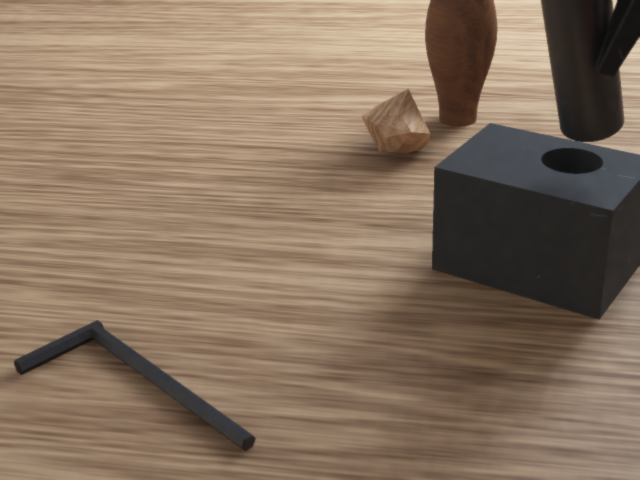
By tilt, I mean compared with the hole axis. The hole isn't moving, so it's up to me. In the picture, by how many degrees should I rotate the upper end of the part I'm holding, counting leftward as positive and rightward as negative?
-11°
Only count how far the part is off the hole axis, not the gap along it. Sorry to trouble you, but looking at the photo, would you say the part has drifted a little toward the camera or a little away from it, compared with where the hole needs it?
toward
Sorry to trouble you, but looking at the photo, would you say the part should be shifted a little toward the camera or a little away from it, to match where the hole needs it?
away
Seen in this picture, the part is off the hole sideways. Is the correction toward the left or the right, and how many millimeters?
Toward the left, 4.8 mm
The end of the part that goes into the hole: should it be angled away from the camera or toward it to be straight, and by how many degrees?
Toward the camera, 15°
